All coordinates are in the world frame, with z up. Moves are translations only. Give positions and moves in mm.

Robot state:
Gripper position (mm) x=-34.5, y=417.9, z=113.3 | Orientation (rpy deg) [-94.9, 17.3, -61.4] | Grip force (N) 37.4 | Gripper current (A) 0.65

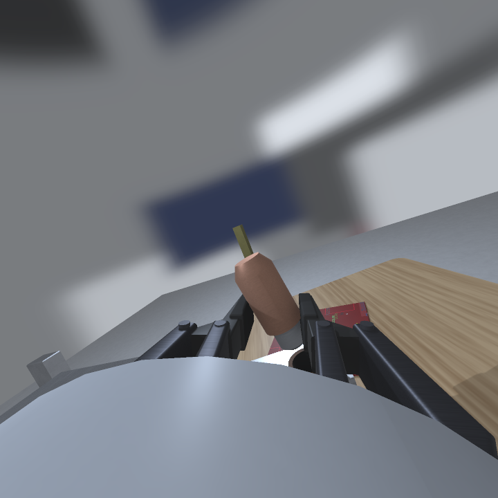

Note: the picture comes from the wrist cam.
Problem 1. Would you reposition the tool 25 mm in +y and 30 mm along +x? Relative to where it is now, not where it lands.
x=30.0, y=25.0, z=0.0

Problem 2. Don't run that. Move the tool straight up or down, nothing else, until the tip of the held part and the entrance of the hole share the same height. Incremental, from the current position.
x=0.0, y=0.0, z=-8.3
